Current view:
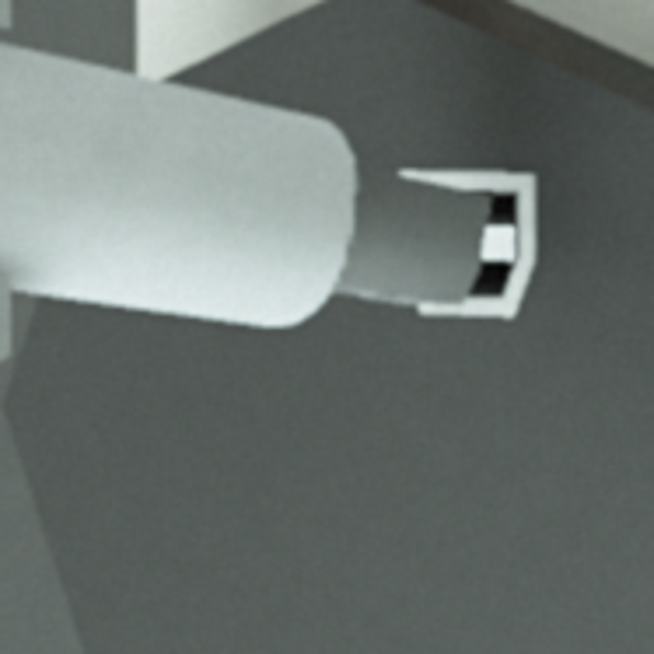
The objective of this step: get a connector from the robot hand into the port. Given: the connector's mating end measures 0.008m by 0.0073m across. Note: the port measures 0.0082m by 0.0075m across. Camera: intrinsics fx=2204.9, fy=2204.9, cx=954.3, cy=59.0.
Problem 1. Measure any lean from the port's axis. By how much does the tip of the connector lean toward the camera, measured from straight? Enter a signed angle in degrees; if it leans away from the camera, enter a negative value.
16°
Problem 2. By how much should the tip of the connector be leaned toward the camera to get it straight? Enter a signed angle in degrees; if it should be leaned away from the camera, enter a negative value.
-16°
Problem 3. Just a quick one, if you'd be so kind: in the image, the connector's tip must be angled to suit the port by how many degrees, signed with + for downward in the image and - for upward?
-15°
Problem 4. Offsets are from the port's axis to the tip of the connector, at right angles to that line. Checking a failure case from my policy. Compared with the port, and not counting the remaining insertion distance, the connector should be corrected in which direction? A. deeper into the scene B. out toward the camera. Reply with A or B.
A
